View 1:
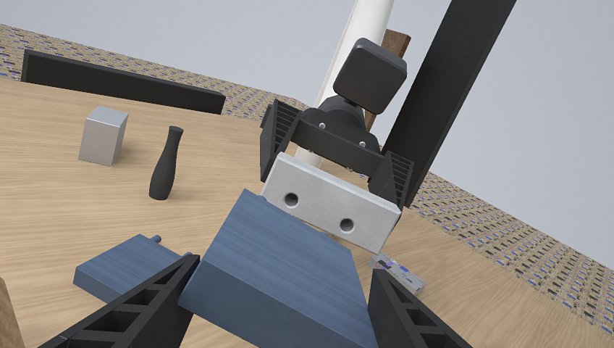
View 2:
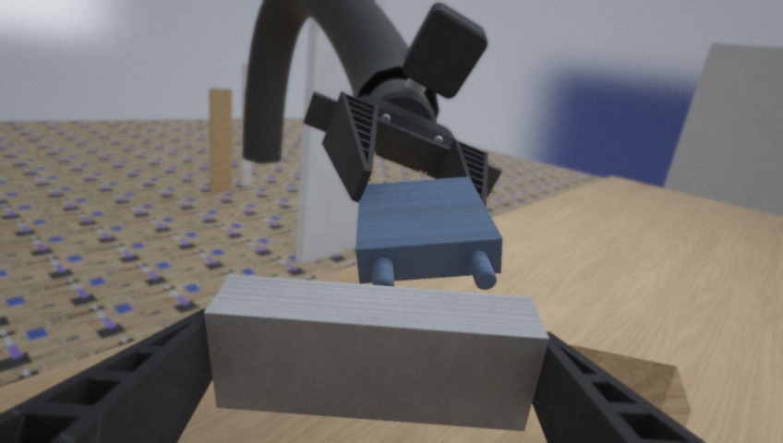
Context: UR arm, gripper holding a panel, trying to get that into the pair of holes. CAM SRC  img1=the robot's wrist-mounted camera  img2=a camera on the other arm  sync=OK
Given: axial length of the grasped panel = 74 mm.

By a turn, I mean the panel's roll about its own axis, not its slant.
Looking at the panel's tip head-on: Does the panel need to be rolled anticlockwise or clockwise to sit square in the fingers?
Clockwise

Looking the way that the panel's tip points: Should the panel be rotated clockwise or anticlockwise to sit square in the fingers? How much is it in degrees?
27 deg anticlockwise

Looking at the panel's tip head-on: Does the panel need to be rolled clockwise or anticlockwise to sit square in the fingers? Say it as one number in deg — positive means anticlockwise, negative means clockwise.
-27

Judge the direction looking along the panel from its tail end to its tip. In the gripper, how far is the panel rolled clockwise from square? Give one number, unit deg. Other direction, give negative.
27
